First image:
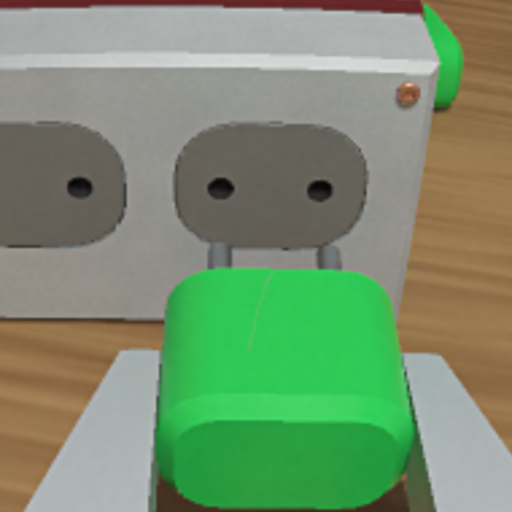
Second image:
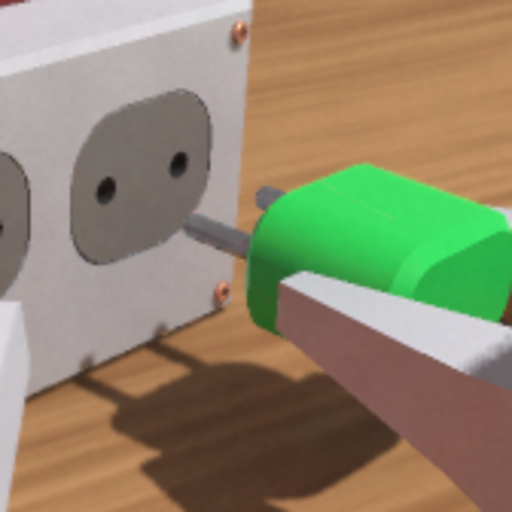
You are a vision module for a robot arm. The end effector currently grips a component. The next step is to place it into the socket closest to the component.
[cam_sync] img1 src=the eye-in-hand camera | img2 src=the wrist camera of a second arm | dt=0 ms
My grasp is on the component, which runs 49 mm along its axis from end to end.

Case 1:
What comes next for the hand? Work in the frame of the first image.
It's lined up and straight, so slide it straight in.
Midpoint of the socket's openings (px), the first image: [270, 189]
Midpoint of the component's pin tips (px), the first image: [274, 251]
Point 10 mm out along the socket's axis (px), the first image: [272, 220]
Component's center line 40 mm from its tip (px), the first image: [283, 421]
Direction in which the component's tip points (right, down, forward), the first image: [0.01, -0.69, 0.72]
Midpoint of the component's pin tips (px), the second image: [226, 209]
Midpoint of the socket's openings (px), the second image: [143, 177]
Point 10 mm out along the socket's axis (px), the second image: [186, 194]
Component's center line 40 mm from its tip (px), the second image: [416, 284]
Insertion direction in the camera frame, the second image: [-0.80, -0.32, 0.50]
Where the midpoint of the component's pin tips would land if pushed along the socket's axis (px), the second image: [143, 177]
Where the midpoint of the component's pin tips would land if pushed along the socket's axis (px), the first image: [270, 189]
